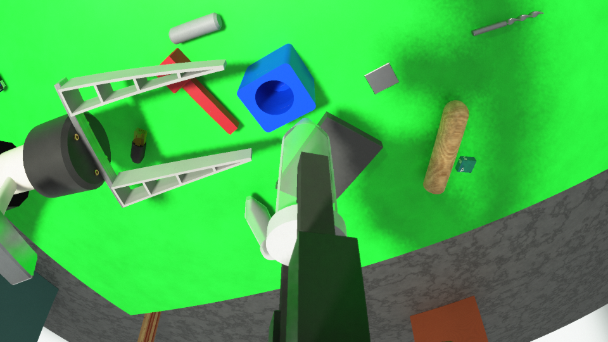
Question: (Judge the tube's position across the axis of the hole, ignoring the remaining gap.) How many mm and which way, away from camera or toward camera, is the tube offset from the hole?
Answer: 6.3 mm toward the camera.
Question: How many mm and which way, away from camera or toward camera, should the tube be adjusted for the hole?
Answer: 6.3 mm away from the camera.
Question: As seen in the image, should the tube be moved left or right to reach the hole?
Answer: Left
